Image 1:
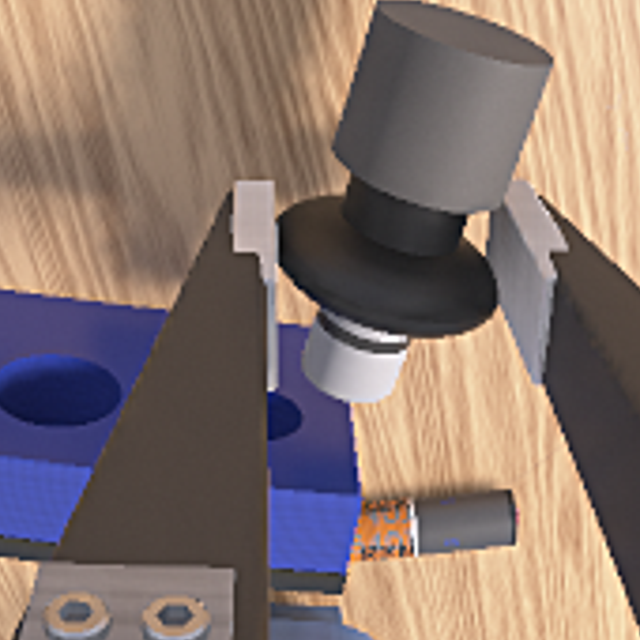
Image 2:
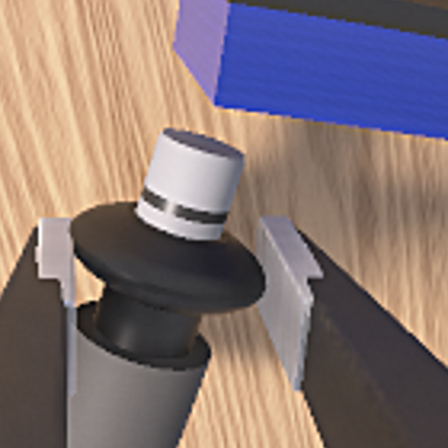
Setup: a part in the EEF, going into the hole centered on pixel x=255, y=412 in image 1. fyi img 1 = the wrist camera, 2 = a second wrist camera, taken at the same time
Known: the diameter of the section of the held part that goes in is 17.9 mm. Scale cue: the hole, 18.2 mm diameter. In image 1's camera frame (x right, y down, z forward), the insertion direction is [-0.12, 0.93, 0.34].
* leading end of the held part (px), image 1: [346, 375]
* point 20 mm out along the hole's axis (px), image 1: [268, 322]
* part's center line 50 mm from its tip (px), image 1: [432, 130]
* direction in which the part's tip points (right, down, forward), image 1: [-0.26, 0.90, 0.35]
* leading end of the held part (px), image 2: [203, 143]
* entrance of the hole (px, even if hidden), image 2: [286, 93]
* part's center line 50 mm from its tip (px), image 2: [132, 364]
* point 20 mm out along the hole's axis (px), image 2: [269, 188]
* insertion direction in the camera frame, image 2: [0.12, -0.94, -0.31]
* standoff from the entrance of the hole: 11.7 mm
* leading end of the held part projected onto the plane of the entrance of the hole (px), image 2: [213, 85]
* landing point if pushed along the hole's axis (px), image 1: [336, 427]
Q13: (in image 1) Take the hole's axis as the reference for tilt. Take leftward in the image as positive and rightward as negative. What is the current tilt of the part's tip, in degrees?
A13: 8.0°
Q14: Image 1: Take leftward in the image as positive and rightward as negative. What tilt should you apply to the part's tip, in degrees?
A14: -8.0°
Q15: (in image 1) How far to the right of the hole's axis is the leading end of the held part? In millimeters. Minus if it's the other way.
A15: 15.7
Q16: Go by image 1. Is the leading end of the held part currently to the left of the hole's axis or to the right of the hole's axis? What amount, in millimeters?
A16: right, 15.7 mm
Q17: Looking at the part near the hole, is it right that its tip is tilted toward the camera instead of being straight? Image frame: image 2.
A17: No
